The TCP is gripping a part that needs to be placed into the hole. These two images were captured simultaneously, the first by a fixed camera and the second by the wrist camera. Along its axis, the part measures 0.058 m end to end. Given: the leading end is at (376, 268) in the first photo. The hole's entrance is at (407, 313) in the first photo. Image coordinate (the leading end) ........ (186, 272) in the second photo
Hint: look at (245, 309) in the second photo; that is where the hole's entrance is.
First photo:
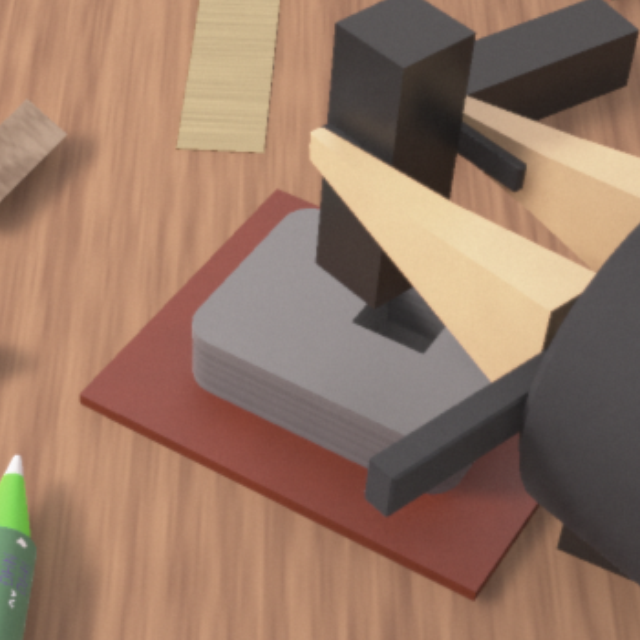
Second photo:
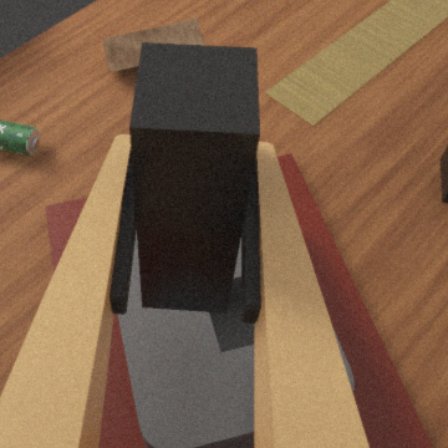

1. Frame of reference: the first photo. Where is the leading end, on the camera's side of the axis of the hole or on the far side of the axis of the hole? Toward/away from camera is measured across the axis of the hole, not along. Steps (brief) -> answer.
The first photo: leading end at (376, 268), hole at (407, 313)
The second photo: leading end at (186, 272), hole at (245, 309)
Let g be the gap along the axis, d the offset away from the first photo's camera, and s the offset to the right in the first photo
s ≈ -7.6 mm
In the first photo it looks 8.7 mm out along the axis: 0.72 g + 0.7 d + 0.01 s = 8.7
In the second photo it looks -14.0 mm across the axis (right is positive): 0.62 d + 0.78 s = -14.0
Solving: g = 24.8 mm, d = -13.0 mm
=> Camera's side

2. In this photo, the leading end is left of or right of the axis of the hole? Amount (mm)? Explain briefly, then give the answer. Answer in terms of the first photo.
Leading end at (376, 268), hole at (407, 313)
Gap along the axis ≈ 24.8 mm
Pushed straight in, it lands at (368, 351)
Its miss has a component of 34.3 px left
Scale that way ≈ 4.5 px/mm
Offset = 34.3 / 4.5 = 7.6 mm
=> 7.6 mm left

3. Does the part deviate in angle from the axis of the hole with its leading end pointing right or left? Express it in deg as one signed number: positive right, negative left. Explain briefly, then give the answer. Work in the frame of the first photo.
Leading end at (376, 268)
50 mm back along its center line: (401, 63)
If it were straight, that would be at (395, 68)
The difference has a component of 4.9 px right
At about 5.41 px/mm, that's 4.9 / 5.41 = 0.9 mm
Its top leans asin(0.9 / 50) = 1° that way, so its leading end points left
=> -1

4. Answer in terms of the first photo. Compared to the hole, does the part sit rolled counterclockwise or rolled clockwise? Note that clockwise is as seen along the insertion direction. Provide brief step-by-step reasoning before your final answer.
Across its leading end, its midline runs from (347, 245) to (406, 291)
Matched to the hole, that would run from (339, 252) to (414, 284)
So it's rolled about 17° clockwise
=> Clockwise

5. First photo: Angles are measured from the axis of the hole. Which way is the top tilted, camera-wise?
Away from the camera.

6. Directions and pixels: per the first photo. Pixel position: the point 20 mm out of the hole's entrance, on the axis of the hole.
(415, 247)

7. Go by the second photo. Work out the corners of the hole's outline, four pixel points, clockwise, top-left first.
(201, 285), (267, 270), (292, 334), (221, 352)

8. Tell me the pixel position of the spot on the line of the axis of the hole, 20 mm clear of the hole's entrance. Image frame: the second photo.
(250, 272)

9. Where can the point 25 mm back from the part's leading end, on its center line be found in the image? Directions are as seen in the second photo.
(190, 209)

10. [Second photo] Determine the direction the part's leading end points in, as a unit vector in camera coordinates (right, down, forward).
[0.00, 0.64, 0.77]

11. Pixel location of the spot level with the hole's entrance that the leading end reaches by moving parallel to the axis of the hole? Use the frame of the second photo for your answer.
(187, 318)

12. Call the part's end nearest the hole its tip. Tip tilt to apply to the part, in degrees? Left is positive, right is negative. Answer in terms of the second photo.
-2°
